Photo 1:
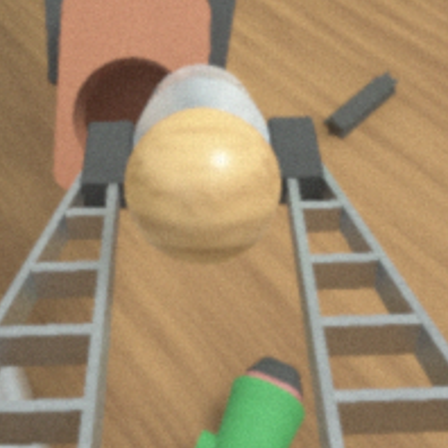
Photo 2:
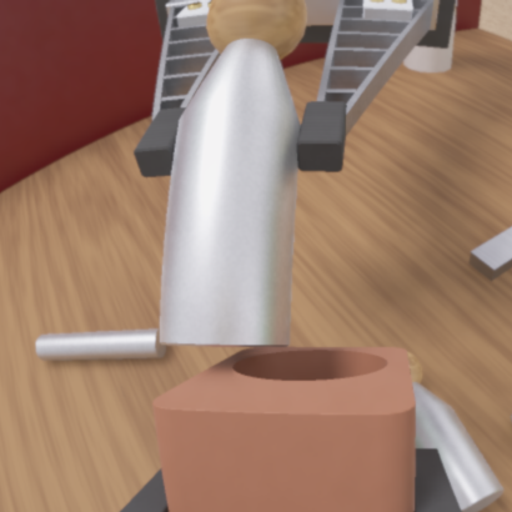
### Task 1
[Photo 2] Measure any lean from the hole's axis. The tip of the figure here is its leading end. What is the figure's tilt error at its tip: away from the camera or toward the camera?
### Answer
The tip is off by 7° toward the camera.

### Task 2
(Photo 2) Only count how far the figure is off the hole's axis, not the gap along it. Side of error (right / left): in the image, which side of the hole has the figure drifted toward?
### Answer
Left

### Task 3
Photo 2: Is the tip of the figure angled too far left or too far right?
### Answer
Too far left

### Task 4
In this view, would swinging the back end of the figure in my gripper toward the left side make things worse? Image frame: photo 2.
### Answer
No

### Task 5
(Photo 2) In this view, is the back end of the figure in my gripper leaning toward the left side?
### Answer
No
